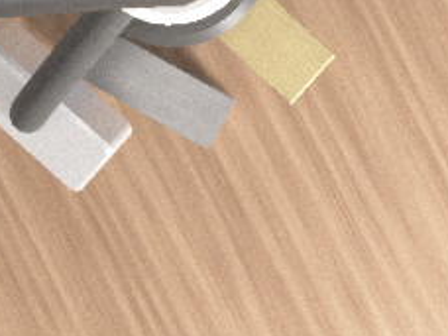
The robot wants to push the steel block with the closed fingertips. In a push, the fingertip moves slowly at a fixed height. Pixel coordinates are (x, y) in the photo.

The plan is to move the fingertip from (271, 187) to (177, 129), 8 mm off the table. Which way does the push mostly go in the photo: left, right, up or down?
left

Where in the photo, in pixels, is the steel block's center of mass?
(154, 85)

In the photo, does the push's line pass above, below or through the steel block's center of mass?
Below it

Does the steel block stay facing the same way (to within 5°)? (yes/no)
no
